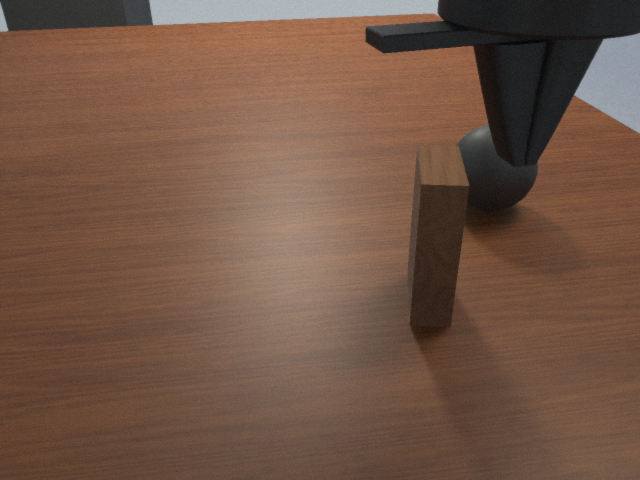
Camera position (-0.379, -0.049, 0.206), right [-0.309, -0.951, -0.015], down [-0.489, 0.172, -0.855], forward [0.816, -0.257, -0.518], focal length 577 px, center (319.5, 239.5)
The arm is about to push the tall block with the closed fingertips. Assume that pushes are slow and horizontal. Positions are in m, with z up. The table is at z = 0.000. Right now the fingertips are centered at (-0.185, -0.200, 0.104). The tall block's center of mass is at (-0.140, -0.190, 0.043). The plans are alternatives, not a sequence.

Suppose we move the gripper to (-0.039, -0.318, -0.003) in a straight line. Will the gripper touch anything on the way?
Yes

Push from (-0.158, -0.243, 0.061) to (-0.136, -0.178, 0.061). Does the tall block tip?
Yes

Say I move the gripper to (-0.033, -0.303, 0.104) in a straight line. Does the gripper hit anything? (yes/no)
no

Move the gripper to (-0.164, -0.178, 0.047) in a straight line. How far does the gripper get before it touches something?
About 0.032 m
